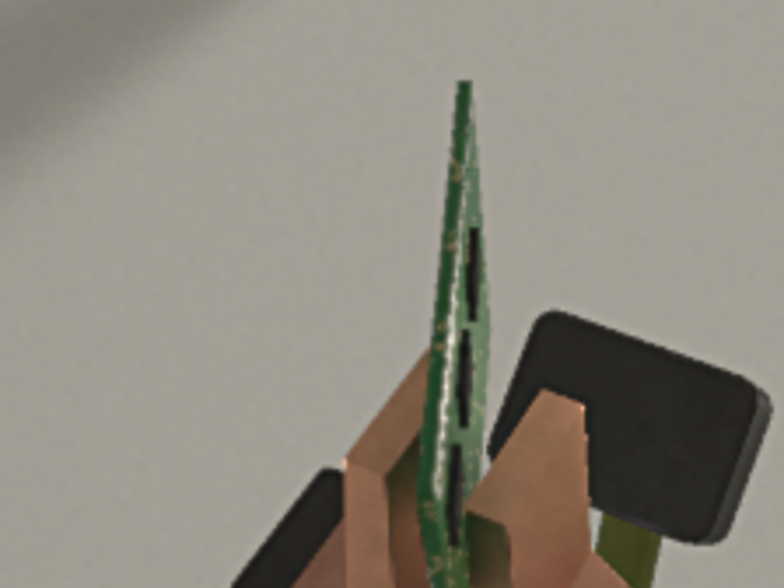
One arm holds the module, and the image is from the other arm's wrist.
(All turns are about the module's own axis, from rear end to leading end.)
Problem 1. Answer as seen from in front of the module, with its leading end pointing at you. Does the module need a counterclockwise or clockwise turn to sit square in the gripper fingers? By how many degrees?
24° clockwise
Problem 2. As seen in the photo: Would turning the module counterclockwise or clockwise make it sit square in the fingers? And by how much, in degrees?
24° clockwise
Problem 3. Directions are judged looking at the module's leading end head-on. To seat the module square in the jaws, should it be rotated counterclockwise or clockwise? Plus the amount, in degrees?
24° clockwise
